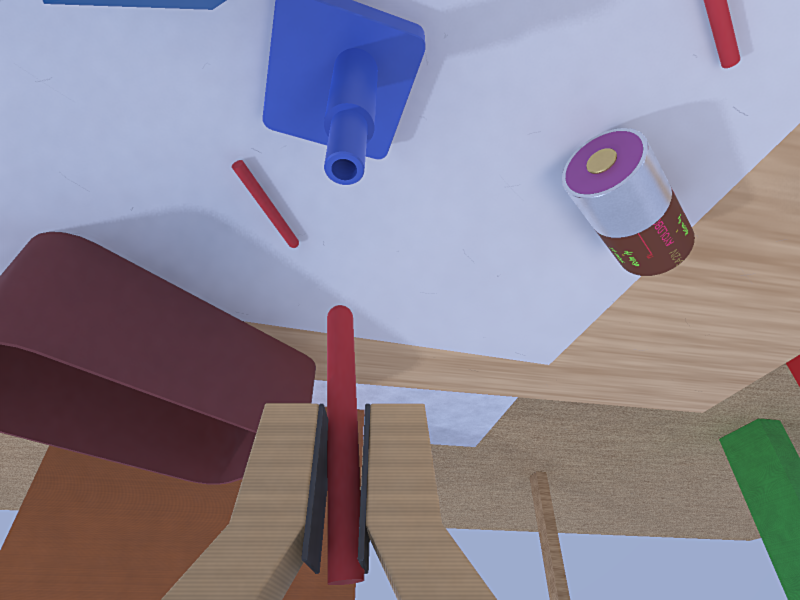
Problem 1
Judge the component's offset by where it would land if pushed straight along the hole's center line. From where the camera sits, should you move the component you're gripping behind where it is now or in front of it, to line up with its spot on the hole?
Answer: In front

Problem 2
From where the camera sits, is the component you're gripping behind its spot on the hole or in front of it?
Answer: Behind

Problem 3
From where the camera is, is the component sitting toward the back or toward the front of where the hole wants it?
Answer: back

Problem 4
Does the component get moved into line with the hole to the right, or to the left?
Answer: left

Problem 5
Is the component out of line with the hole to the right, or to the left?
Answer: right

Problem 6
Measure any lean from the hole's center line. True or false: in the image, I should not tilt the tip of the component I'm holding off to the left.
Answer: True

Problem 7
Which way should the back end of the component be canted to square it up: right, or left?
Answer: It should be canted left.
